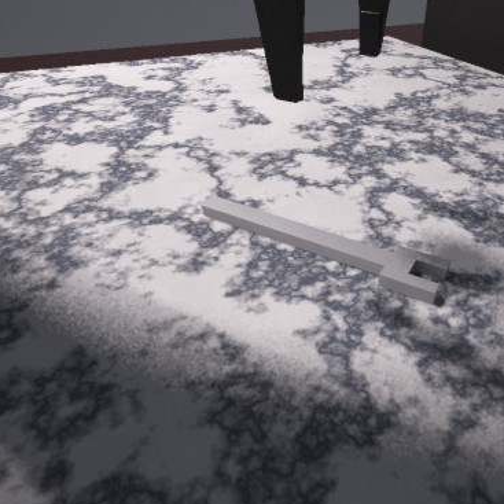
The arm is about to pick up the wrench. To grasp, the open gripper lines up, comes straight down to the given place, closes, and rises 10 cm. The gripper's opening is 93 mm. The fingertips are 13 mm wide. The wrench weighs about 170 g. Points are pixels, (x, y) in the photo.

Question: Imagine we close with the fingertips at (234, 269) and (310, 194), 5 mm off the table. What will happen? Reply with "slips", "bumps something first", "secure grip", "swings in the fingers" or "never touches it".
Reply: secure grip
